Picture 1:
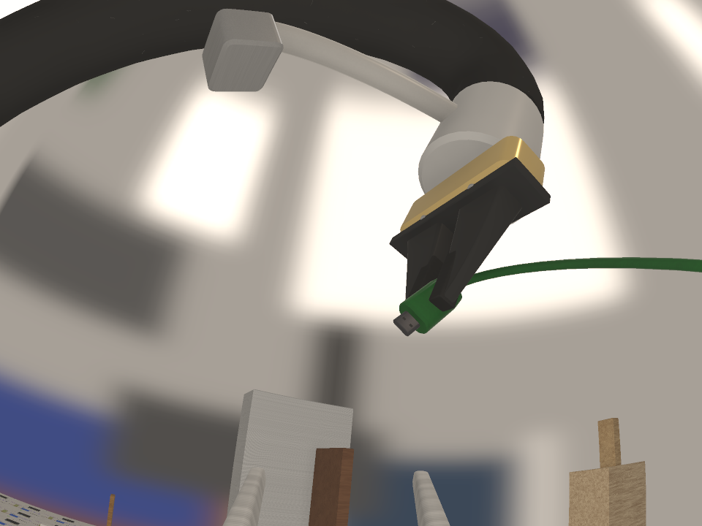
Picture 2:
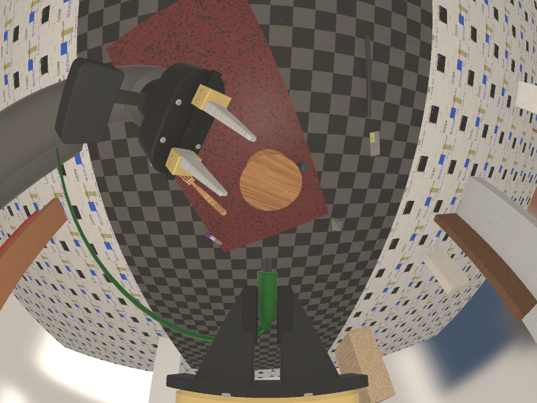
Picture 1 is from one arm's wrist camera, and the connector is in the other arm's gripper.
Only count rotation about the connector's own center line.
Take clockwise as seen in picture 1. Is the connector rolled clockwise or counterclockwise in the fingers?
counterclockwise

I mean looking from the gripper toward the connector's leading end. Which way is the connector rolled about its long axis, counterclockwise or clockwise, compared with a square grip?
clockwise
